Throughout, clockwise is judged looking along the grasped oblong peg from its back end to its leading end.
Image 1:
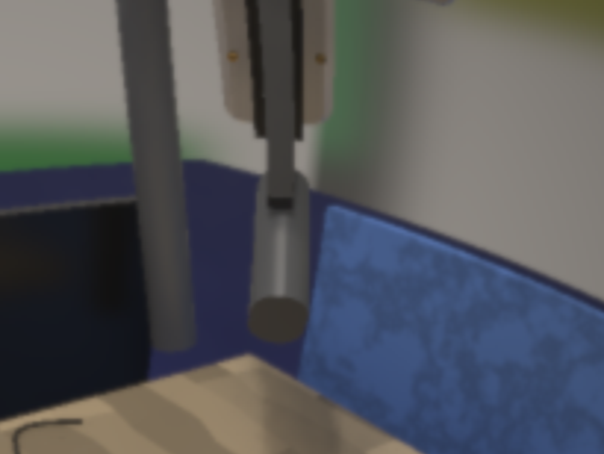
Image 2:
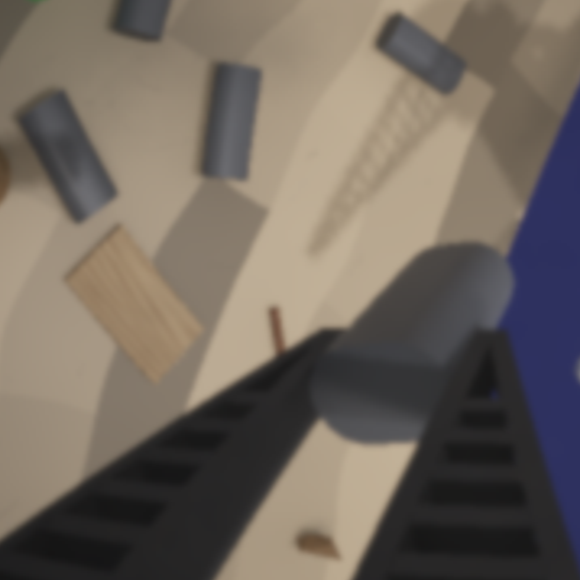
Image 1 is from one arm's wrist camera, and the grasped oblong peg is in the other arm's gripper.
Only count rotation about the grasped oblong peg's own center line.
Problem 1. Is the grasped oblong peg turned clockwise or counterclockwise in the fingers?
Counterclockwise
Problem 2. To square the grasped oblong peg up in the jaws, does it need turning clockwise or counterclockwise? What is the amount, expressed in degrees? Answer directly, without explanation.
7 degrees clockwise
